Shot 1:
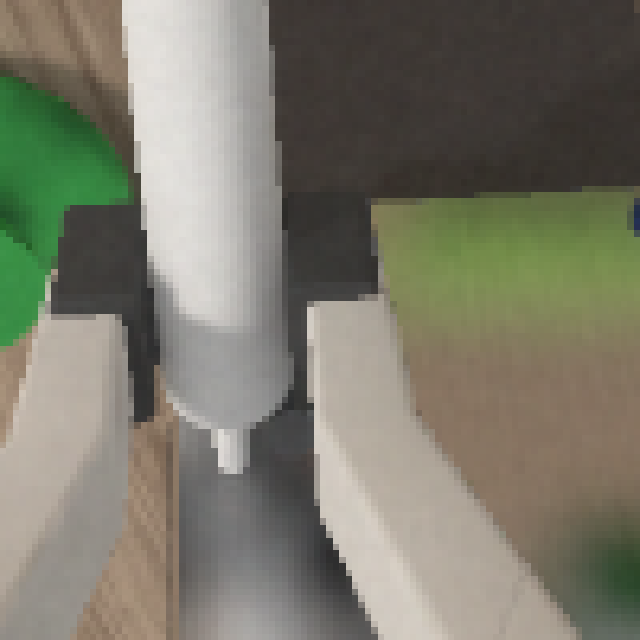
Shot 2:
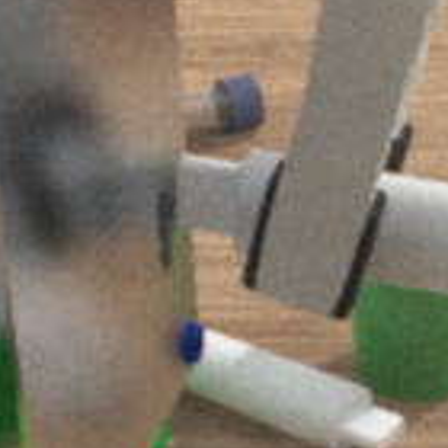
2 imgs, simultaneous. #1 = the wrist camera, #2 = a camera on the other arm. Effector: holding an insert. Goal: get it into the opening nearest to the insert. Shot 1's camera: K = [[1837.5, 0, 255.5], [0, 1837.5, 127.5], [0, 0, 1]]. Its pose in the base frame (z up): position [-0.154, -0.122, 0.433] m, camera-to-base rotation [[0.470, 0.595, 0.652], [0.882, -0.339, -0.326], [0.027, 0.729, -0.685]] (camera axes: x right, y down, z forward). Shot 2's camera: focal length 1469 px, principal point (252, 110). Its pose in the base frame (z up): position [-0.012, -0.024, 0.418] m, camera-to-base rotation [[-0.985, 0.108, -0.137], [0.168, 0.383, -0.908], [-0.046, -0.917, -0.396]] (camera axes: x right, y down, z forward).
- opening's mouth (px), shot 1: (289, 407)
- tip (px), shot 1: (232, 432)
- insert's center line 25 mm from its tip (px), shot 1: (215, 240)
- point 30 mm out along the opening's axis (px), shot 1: (271, 198)
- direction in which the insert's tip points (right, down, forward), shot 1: [0.05, 0.75, 0.65]
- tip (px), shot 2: (180, 190)
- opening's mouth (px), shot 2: (164, 230)
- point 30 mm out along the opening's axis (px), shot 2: (405, 251)
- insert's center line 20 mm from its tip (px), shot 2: (335, 219)
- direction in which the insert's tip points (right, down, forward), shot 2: [-0.96, -0.16, 0.22]
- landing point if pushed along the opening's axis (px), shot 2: (175, 190)
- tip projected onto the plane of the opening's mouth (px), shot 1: (233, 436)
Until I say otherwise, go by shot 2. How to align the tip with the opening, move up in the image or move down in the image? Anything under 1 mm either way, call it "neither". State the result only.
down
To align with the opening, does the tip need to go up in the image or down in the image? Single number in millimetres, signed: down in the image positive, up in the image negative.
5
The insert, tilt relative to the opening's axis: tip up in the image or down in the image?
up
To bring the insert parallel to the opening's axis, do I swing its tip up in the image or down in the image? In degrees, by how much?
5.6° down
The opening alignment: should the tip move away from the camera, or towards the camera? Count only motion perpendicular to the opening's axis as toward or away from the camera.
towards
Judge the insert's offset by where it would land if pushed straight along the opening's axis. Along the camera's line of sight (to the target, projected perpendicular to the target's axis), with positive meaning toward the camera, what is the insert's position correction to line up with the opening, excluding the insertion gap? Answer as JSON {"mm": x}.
{"mm": 3}
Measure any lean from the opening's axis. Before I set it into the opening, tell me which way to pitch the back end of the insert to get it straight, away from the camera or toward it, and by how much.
Toward the camera by 2.1°
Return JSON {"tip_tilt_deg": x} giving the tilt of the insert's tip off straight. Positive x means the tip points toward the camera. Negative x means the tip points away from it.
{"tip_tilt_deg": 2.1}
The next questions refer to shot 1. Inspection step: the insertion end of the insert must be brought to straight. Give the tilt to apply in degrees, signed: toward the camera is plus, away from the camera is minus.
-5.9°
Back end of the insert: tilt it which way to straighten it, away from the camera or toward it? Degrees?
Toward the camera, 5.9°
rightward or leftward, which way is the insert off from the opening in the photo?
leftward
